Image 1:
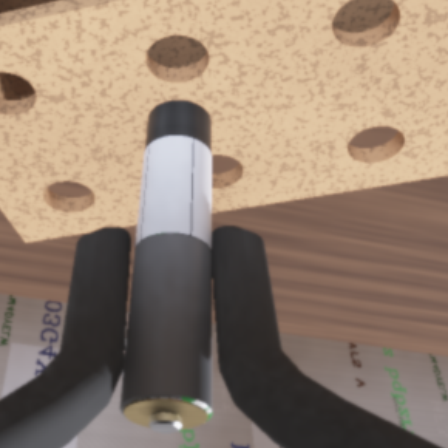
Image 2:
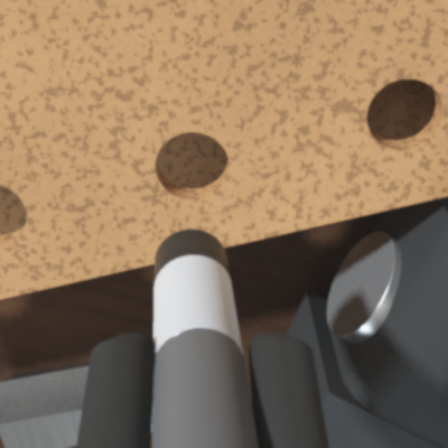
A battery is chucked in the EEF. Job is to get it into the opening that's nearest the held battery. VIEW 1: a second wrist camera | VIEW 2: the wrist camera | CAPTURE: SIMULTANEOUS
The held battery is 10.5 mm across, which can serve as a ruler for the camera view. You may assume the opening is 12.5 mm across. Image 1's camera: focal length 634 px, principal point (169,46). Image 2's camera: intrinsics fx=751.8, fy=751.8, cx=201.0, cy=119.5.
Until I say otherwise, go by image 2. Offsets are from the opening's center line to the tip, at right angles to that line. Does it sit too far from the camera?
Yes.
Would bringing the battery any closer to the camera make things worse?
No
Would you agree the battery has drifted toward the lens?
No
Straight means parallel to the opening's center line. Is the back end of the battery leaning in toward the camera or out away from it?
toward
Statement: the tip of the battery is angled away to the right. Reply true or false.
false
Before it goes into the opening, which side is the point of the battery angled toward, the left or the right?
It's angled toward the left.
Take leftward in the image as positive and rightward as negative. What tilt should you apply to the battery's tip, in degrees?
-3.0°
